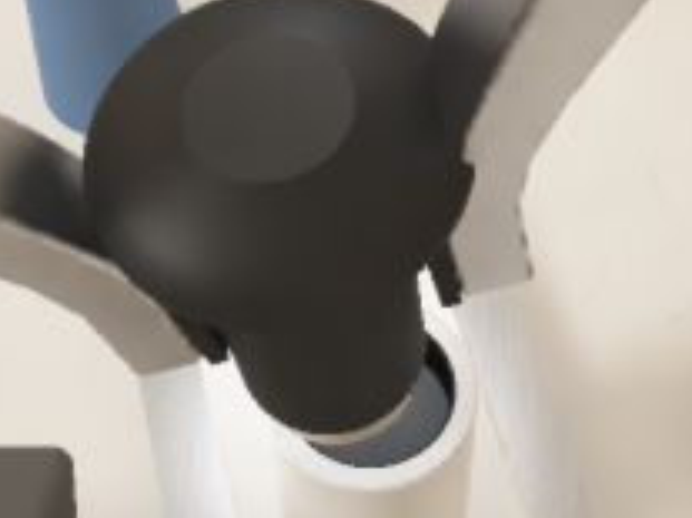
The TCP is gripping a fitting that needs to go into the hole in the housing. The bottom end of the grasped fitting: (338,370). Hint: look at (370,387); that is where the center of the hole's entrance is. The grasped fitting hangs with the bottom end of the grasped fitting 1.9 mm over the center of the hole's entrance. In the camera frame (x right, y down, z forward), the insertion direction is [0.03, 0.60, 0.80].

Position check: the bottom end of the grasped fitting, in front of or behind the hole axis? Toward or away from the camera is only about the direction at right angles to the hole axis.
Behind
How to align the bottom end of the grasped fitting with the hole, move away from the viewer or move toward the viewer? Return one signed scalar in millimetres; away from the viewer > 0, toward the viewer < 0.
-1.5
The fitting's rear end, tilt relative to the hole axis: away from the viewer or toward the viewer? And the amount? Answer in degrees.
4 deg toward
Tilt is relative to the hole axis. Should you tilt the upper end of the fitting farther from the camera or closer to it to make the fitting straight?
farther
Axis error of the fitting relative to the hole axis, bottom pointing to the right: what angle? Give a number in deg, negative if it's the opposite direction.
+4
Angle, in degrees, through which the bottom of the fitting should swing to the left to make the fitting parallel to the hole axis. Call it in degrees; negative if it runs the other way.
+4
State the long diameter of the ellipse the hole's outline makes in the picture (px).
162
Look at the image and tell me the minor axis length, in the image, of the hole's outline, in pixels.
146
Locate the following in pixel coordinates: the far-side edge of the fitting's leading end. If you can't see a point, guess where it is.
(334,301)
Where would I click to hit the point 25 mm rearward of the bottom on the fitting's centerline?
(312,274)
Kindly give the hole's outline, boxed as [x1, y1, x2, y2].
[289, 317, 451, 463]
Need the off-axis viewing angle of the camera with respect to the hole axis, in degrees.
27
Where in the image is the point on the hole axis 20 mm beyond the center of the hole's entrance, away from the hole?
(367,301)
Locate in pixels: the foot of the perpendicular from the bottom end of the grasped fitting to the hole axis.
(370,380)
